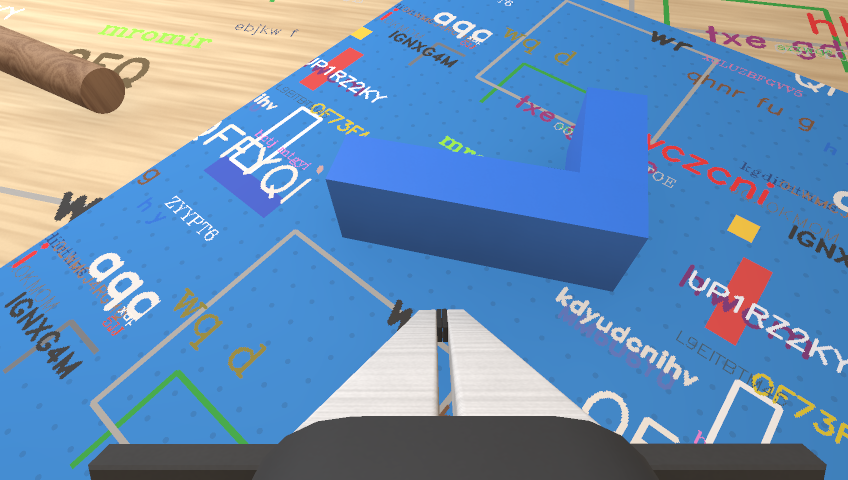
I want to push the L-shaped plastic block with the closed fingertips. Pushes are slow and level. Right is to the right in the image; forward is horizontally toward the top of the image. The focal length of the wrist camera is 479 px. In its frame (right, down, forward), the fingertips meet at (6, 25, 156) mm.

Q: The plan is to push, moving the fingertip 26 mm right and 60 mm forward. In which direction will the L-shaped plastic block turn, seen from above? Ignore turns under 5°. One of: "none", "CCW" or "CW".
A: CW

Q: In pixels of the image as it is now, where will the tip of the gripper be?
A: (504, 174)

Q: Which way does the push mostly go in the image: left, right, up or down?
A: up
